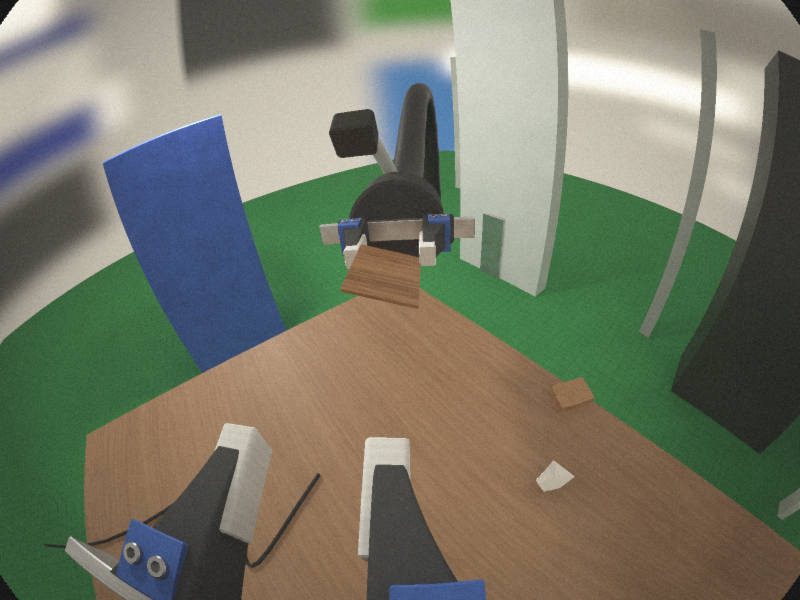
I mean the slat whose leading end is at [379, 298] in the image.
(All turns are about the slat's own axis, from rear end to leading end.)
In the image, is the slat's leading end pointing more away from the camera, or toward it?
Toward
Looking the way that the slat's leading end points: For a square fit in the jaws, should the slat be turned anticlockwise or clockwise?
Clockwise
